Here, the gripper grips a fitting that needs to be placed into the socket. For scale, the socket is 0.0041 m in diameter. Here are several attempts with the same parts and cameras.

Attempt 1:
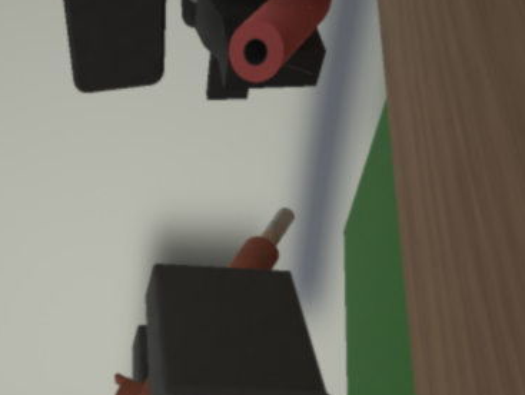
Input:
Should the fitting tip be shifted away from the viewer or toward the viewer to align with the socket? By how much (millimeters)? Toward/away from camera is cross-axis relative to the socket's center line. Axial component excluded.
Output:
toward, 20 mm

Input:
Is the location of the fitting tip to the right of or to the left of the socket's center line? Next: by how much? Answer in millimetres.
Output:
right, 24 mm
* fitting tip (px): [285, 215]

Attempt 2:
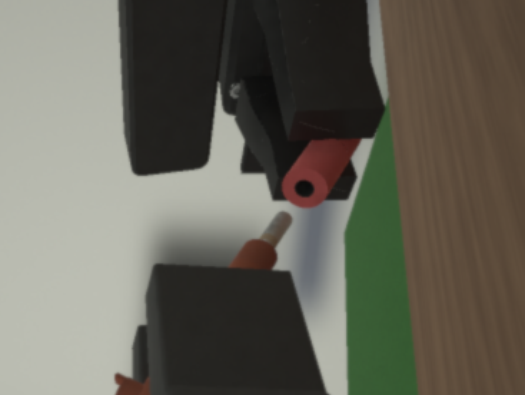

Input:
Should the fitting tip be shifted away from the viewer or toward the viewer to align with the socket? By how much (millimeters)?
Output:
0 mm

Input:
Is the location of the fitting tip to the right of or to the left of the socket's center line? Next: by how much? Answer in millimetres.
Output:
0 mm
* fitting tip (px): [283, 218]

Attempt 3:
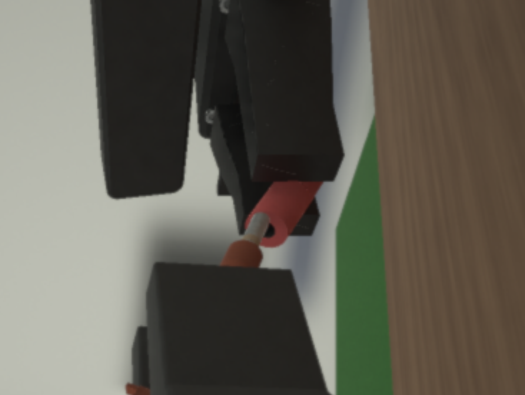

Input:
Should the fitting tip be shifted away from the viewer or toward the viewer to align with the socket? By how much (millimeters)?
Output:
away, 4 mm
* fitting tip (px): [261, 219]

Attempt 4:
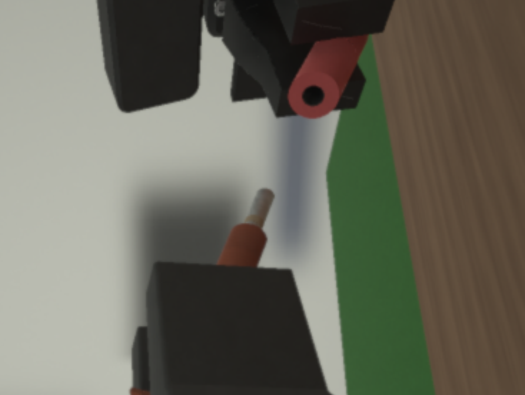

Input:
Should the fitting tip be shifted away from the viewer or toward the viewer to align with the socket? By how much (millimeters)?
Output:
toward, 10 mm
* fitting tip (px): [265, 195]

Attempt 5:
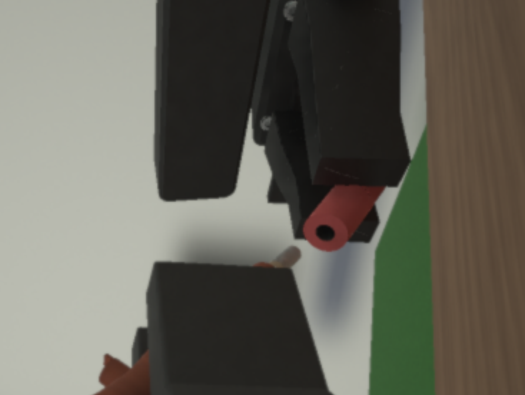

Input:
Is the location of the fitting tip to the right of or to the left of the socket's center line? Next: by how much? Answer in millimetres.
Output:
left, 3 mm
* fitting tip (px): [293, 253]

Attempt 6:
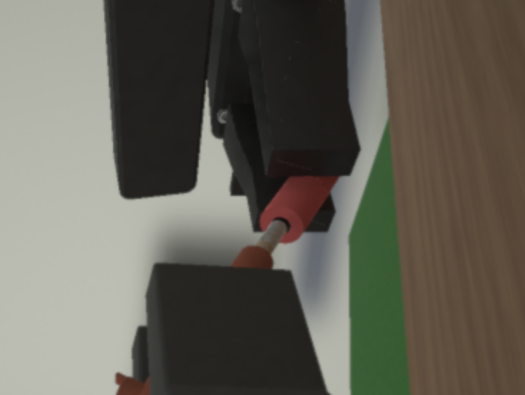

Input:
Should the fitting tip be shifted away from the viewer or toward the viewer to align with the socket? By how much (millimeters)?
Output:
away, 3 mm
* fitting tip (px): [278, 227]

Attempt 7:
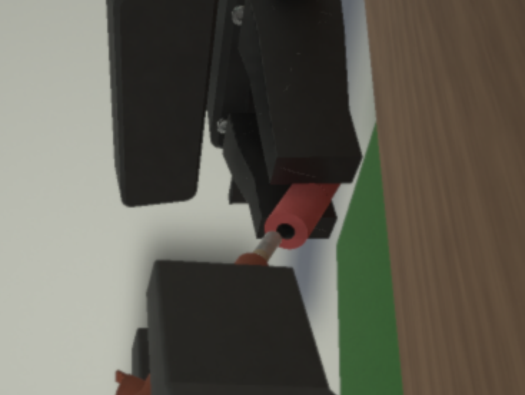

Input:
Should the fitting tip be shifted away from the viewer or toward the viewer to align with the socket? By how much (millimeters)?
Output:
away, 2 mm

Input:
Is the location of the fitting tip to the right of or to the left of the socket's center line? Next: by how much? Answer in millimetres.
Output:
left, 1 mm
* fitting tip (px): [273, 238]
